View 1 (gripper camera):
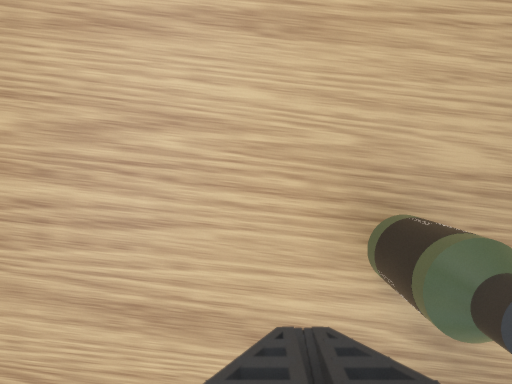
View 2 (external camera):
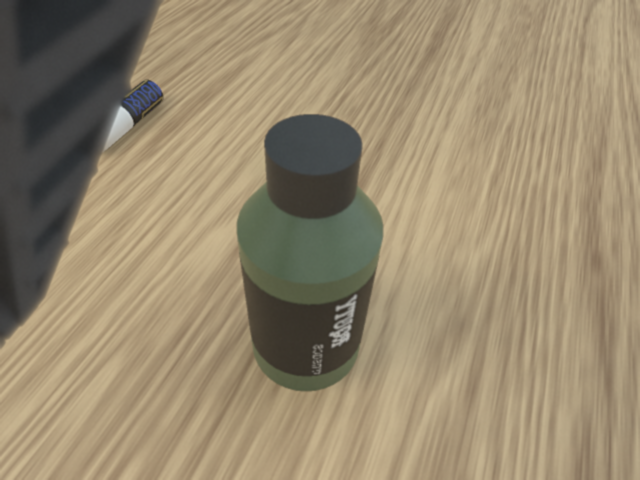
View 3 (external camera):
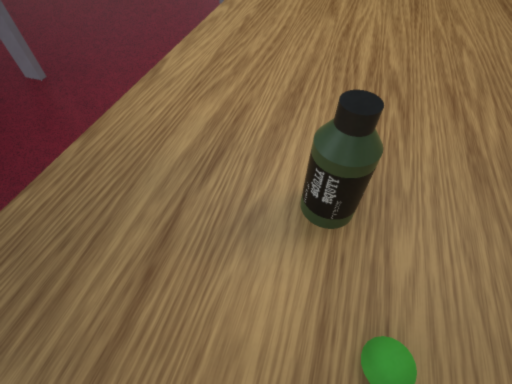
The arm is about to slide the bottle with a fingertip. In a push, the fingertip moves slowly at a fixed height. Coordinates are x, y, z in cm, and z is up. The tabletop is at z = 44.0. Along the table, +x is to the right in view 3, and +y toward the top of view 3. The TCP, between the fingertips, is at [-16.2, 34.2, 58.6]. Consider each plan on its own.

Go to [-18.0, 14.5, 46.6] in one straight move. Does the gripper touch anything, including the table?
Yes

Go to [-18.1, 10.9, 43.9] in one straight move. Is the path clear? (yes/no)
no

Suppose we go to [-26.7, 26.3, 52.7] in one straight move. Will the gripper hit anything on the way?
No.

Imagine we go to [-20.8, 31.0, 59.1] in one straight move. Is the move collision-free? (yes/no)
yes
